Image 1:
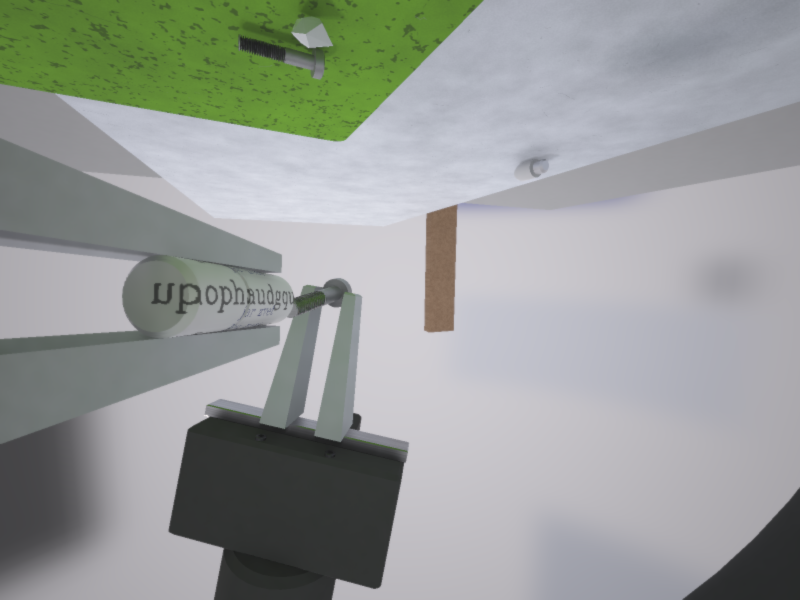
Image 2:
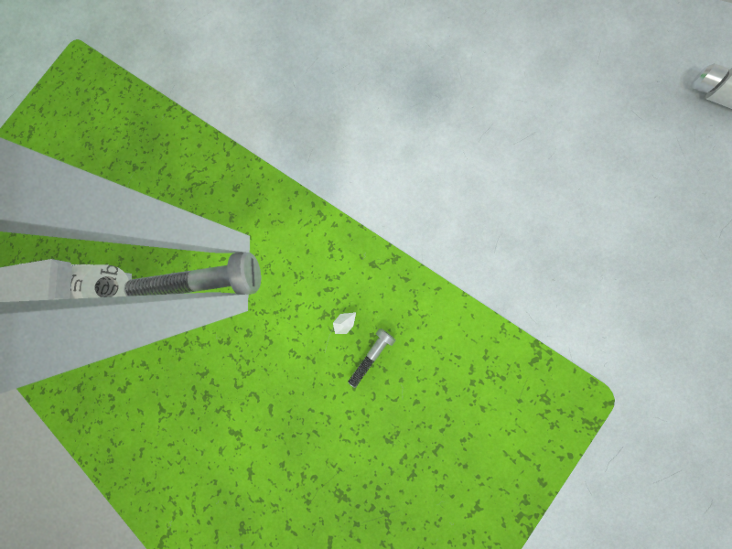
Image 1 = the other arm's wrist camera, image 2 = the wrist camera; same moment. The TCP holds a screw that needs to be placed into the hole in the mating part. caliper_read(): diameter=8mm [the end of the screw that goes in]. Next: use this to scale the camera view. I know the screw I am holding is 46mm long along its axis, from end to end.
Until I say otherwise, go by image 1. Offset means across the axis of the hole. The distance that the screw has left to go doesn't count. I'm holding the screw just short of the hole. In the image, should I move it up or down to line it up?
up
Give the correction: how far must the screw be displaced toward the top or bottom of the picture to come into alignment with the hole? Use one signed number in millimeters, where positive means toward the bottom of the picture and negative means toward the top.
-3.8 mm
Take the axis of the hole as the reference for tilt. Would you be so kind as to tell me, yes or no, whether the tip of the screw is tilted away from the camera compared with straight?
Yes
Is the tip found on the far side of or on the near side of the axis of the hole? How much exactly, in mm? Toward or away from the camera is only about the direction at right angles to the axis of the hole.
1.1 mm to the far side
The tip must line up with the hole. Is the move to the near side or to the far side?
near side
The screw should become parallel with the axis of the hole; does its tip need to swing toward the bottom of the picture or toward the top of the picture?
up
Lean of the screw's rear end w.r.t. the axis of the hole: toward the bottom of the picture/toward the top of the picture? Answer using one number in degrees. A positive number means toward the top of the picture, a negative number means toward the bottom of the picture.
10.7
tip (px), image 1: (289,309)
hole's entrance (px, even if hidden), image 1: (269,299)
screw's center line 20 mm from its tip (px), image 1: (314,300)
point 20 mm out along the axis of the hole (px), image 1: (292,299)
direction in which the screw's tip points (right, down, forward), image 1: [-0.29, 0.18, -0.94]
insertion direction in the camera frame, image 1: [-0.09, -0.01, -1.00]
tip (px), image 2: (132,290)
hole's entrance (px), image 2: (107,287)
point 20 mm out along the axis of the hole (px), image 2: (144,289)
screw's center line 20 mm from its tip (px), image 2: (184,282)
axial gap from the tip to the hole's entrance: 19.1 mm
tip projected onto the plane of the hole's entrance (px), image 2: (95,288)
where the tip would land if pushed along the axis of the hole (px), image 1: (267,310)
